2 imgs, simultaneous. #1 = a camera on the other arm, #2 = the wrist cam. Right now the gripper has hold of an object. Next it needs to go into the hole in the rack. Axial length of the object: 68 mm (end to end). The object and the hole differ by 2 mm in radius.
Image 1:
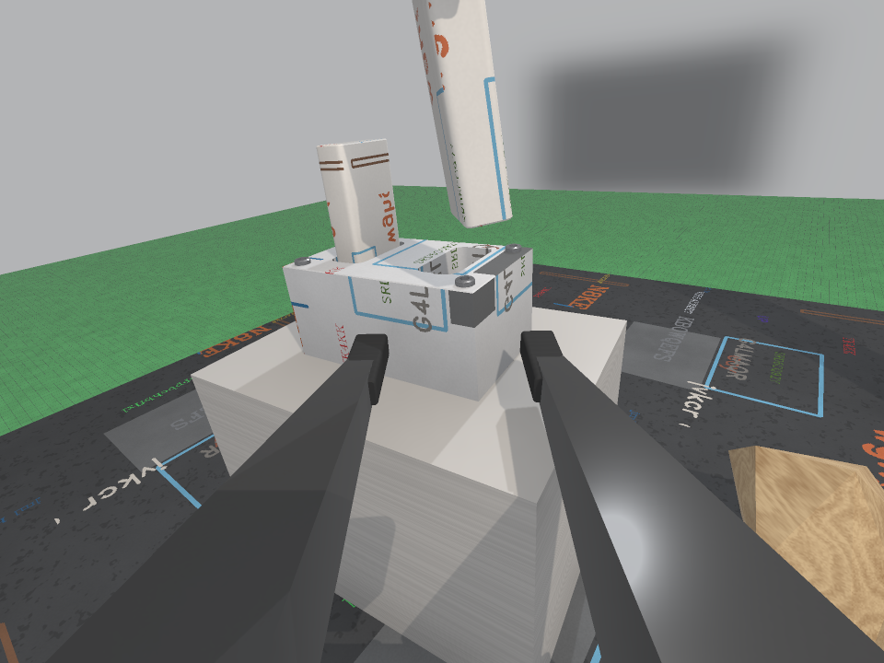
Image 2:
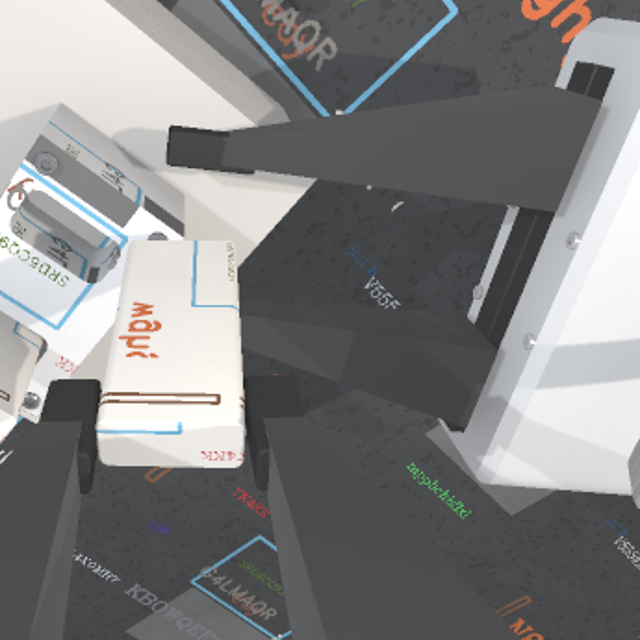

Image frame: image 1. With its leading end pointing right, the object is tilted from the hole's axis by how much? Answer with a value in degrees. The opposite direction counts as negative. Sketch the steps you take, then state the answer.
Leading end at [479, 215]
30 mm back along its center line: [459, 91]
If it were straight, that would be at [473, 89]
The difference has a component of 14.5 px left
At about 4.15 px/mm, that's 14.5 / 4.15 = 3.5 mm
Its back end leans asin(3.5 / 30) = 7° that way, so its leading end points right
=> 7
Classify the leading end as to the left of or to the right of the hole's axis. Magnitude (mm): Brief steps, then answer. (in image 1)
Leading end at [479, 215], hole at [456, 259]
Gap along the axis ≈ 21.6 mm
Pushed straight in, it lands at [482, 290]
Its miss has a component of 24.0 px right
Scale that way ≈ 3.06 px/mm
Offset = 24.0 / 3.06 = 7.8 mm
=> right, 7.8 mm
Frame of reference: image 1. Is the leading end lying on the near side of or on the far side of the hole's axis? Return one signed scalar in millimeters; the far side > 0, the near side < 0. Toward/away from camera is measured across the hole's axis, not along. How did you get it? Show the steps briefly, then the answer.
Image 1: leading end at [479, 215], hole at [456, 259]
Image 2: leading end at [182, 260], hole at [65, 238]
Let g be the gap along the axis, d the offset away from image 1's camera, and s the offset to the right in image 1
s ≈ 7.8 mm
In image 1 it looks 11.2 mm out along the axis: 0.96 g + 0.29 d - 0.01 s = 11.2
In image 2 it looks 29.9 mm across the axis (right is positive): -0.97 d - 0.25 s = 29.9
Solving: g = 21.7 mm, d = -32.8 mm
=> -32.8
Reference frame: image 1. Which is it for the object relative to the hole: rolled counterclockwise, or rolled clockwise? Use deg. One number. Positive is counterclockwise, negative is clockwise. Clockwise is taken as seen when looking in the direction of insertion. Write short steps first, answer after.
Across its leading end, its midline runs from [459, 220] to [499, 211]
Matched to the hole, that would run from [461, 217] to [498, 214]
So it's rolled about 38° counterclockwise
=> 38
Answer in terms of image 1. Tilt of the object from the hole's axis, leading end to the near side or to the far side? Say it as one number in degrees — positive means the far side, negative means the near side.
-1
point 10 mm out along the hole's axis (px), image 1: [454, 231]
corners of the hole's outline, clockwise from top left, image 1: [413, 270], [458, 246], [495, 249], [454, 275]
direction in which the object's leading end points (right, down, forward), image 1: [0.19, 0.89, 0.42]
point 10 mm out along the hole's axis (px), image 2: [60, 252]
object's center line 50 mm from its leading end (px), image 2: [174, 384]
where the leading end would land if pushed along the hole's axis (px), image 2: [182, 229]
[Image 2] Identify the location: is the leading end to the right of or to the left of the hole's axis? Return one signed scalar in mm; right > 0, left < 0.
32.4
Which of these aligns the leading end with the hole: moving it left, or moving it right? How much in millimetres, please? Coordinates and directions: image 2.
left, 32.4 mm
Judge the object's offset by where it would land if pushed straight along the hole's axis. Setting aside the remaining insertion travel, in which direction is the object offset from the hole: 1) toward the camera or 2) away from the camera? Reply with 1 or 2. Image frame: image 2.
1
